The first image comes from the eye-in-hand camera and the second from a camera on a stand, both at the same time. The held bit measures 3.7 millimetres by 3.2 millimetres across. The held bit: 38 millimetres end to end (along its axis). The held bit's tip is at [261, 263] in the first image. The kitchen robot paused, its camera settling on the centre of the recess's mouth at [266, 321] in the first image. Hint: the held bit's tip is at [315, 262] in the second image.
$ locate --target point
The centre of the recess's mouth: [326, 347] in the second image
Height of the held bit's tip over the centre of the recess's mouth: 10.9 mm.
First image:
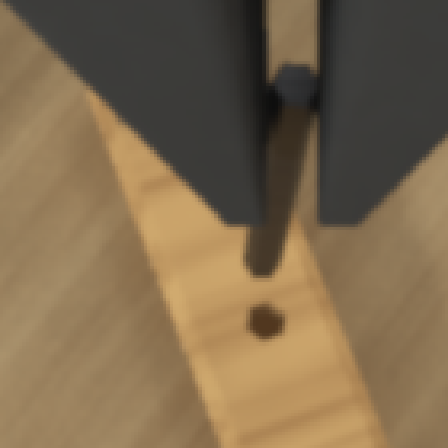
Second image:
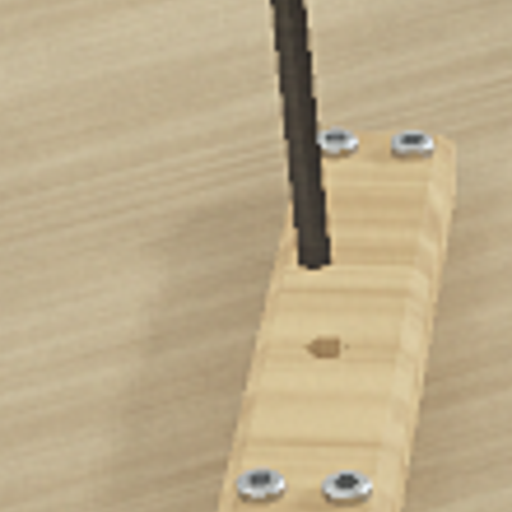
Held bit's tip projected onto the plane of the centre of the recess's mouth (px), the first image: [260, 295]
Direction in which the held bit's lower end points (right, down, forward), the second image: [0.07, 0.84, 0.55]
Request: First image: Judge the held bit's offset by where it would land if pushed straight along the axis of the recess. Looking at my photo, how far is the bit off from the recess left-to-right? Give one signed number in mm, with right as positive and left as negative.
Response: -0.6 mm
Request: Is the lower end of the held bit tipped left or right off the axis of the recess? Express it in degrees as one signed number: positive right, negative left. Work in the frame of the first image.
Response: -3
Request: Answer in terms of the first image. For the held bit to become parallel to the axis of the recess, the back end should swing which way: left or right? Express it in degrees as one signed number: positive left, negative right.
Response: 3
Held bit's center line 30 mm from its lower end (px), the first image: [286, 132]
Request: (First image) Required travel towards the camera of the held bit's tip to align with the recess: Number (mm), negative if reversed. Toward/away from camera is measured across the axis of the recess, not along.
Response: 2.7
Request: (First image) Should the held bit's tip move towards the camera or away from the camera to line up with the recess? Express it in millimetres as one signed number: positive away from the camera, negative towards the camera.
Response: -2.7
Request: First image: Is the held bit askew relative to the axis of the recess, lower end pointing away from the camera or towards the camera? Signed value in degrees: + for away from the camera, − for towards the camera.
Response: -1
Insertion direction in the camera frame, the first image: [-0.04, 0.17, 0.98]
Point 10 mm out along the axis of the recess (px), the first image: [267, 293]
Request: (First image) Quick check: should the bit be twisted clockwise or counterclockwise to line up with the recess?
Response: counterclockwise
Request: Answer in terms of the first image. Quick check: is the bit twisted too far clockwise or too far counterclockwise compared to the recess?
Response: clockwise
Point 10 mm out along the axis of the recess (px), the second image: [323, 256]
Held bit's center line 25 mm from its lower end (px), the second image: [290, 25]
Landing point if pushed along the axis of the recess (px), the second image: [318, 361]
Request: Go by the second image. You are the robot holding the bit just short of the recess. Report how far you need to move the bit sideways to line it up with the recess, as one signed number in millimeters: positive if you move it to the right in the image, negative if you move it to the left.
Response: +0.8 mm
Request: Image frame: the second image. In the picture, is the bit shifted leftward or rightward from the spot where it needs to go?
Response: It's shifted leftward.
